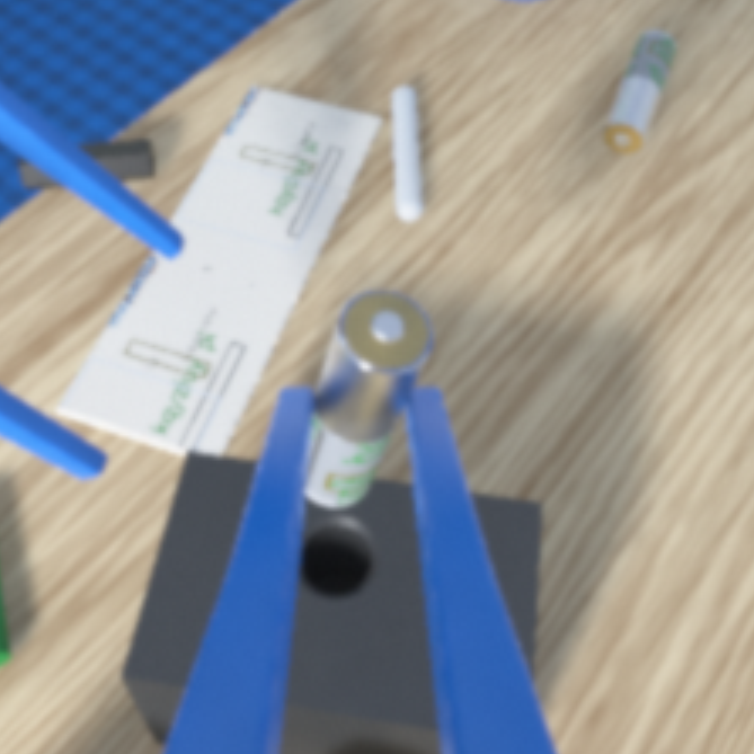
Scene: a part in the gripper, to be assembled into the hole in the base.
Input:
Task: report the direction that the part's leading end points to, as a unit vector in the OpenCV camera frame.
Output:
[-0.18, 0.61, 0.77]
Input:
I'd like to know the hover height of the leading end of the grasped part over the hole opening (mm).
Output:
32
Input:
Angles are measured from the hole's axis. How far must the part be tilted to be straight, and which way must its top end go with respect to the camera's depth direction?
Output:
3.2 degrees, top end away from the camera
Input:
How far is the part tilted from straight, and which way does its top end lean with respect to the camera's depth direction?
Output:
3.2 degrees, top end toward the camera
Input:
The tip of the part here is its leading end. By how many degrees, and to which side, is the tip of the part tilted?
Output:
9.9° to the left
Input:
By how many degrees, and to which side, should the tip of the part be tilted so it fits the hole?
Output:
9.9° to the right
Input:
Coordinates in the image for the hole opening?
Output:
(335, 556)
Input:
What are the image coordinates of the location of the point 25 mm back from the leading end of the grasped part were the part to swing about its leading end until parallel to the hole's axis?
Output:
(330, 399)
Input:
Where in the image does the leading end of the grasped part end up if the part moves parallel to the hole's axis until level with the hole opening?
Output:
(336, 541)
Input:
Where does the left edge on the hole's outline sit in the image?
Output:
(299, 558)
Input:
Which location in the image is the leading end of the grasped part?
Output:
(333, 469)
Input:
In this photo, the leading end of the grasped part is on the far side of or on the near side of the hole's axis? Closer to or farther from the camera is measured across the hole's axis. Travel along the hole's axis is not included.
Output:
Far side
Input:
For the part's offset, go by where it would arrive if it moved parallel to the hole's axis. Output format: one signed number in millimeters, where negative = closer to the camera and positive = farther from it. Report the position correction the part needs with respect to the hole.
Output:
-3
